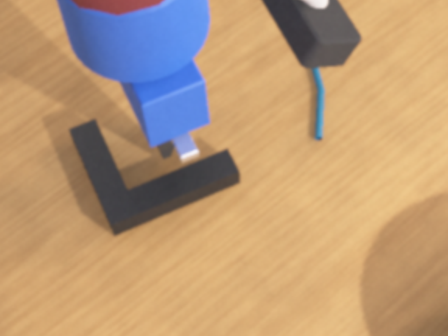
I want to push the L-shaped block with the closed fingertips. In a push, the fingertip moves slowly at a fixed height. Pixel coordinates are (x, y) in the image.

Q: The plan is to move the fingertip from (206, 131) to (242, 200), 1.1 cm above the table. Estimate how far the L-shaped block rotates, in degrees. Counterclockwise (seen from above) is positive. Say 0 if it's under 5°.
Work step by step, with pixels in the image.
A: In the image, it goes mostly down.
The center of mass is at (142, 181).
The push's line passes right of the center of mass.
Pushing down, right of the center of mass, turns it clockwise.
Answer: -31
